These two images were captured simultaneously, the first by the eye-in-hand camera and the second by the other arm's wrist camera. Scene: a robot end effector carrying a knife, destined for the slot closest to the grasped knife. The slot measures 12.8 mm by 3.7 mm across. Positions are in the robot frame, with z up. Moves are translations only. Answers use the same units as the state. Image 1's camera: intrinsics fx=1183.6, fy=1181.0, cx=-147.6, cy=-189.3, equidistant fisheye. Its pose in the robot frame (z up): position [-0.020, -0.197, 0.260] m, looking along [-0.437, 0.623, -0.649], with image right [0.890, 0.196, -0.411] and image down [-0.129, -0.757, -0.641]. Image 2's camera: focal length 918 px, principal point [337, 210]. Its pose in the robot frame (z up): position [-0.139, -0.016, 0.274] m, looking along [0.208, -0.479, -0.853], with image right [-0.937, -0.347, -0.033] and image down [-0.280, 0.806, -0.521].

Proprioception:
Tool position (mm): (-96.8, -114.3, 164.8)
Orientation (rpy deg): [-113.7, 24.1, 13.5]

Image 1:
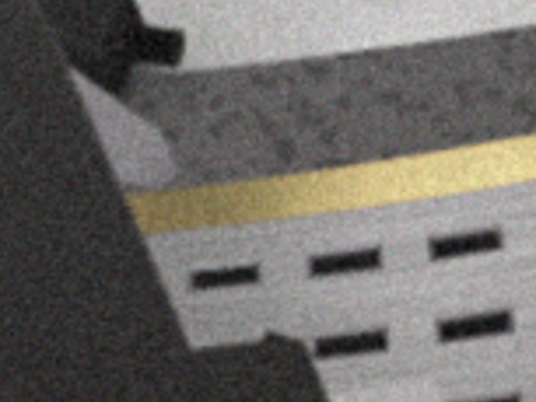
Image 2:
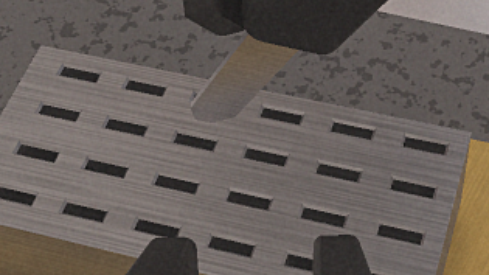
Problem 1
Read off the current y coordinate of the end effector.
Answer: -114.3 mm
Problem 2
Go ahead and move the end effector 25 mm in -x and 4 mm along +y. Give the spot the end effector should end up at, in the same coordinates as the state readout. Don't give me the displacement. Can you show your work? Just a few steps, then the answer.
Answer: Now at (-96.8, -114.3, 164.8)
Move by (-25.0, 4.0, 0.0)
x: -96.8 - 25.0 = -121.8
y: -114.3 + 4.0 = -110.3
z: 164.8 + 0.0 = 164.8
=> (-121.8, -110.3, 164.8)
